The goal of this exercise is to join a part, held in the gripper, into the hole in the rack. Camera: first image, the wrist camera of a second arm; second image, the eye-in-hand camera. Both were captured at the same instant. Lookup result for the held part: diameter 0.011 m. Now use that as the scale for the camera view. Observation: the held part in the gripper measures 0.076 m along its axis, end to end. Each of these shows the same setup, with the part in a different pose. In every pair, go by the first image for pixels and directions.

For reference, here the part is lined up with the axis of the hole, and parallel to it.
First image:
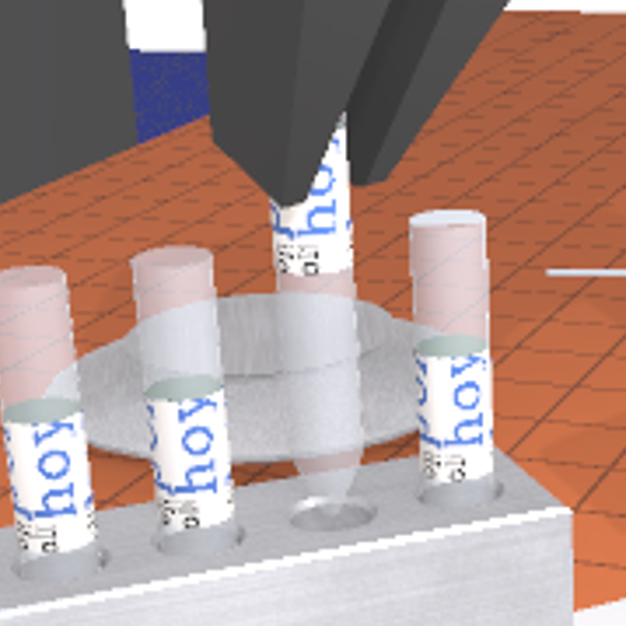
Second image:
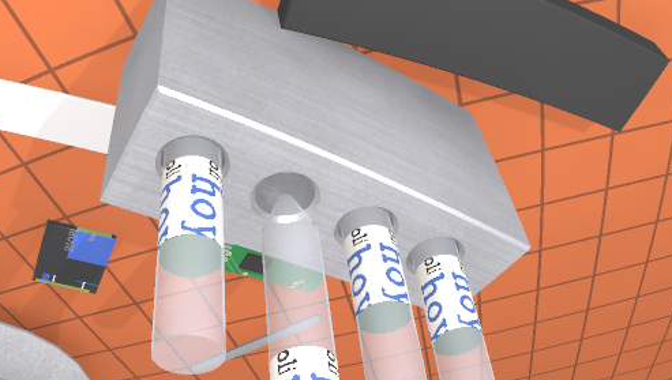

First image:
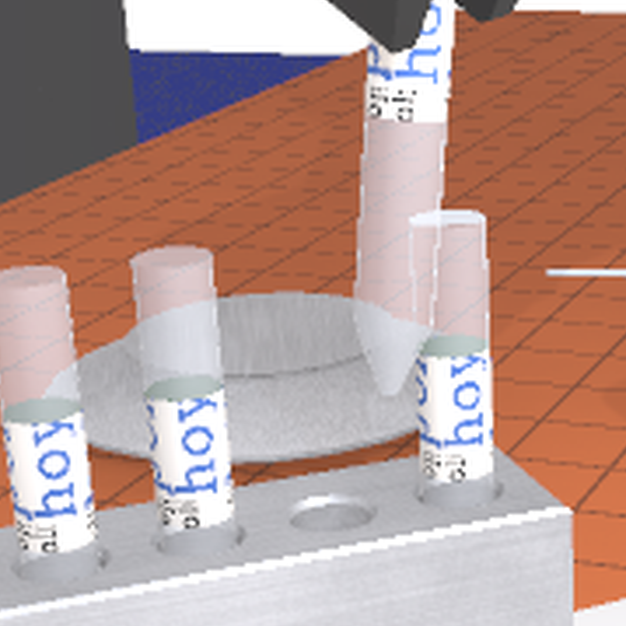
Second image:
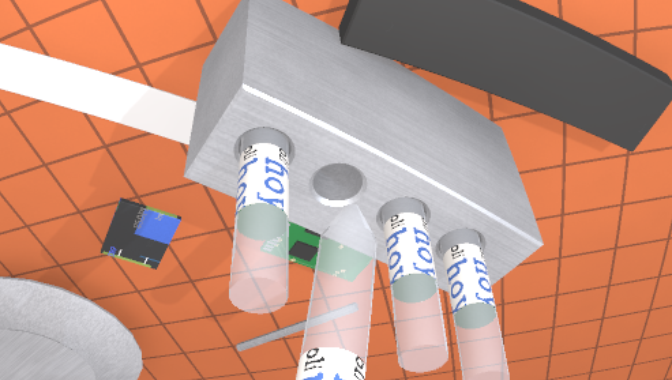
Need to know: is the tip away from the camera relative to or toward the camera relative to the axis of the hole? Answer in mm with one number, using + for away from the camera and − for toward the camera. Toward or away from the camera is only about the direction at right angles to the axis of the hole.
-9.7

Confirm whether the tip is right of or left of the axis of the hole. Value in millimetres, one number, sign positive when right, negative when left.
9.4

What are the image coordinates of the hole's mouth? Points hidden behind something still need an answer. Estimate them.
[331, 513]

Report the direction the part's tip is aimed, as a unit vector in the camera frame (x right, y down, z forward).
[-0.06, 0.95, 0.31]

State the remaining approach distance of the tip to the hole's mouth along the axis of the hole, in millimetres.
21.8 mm

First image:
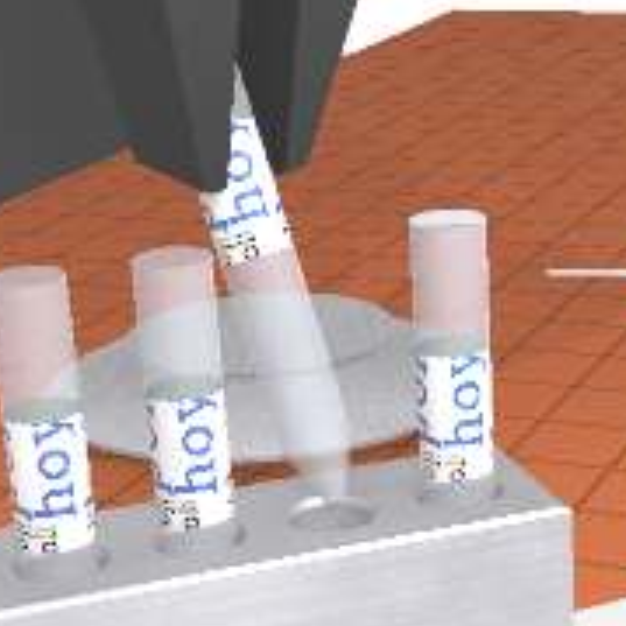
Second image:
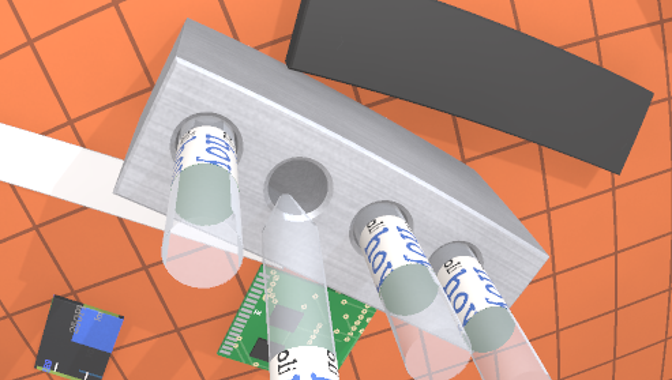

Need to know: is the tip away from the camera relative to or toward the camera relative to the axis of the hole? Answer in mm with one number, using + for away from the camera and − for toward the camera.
3.1

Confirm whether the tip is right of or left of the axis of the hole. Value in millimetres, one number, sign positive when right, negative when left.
0.8

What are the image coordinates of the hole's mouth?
[331, 513]

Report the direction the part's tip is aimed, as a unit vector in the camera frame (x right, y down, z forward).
[0.29, 0.94, 0.16]

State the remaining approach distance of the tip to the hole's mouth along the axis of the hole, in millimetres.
0.6 mm
